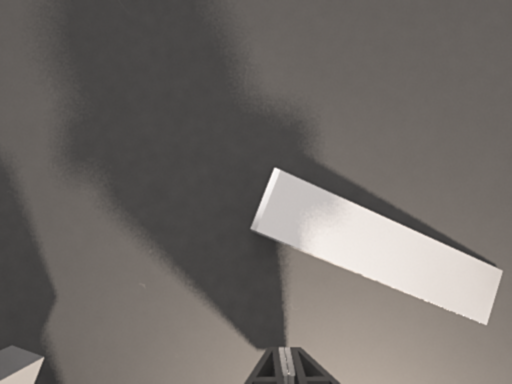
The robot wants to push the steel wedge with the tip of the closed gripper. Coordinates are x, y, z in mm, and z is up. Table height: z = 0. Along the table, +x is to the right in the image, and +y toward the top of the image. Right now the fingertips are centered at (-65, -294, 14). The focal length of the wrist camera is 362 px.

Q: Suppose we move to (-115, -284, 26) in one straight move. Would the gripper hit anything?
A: No.
